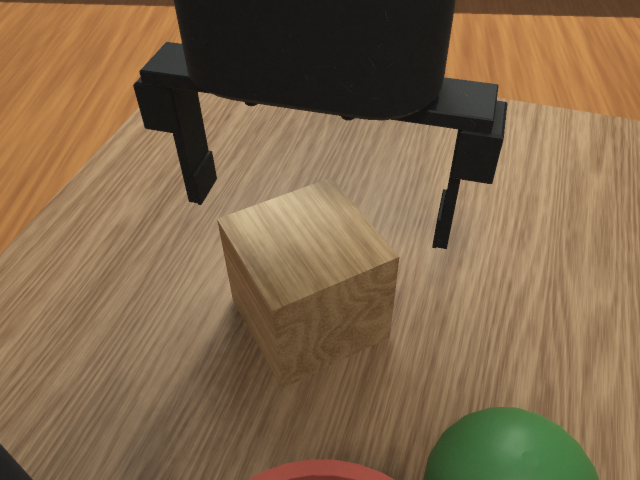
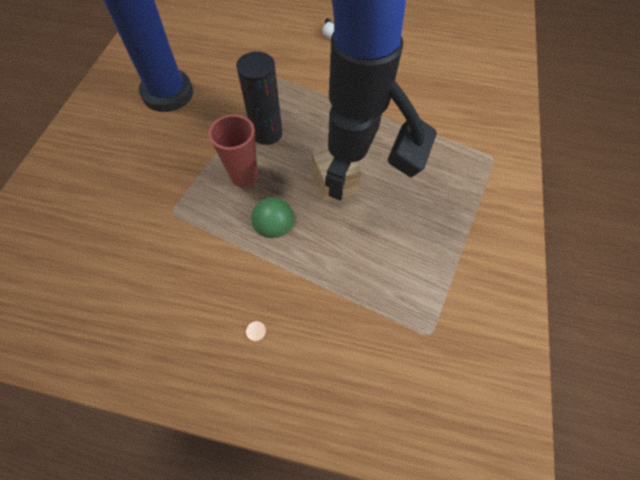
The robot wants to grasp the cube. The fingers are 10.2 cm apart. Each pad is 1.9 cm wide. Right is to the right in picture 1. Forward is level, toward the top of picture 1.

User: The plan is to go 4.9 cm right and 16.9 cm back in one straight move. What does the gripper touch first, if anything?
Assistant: The cube
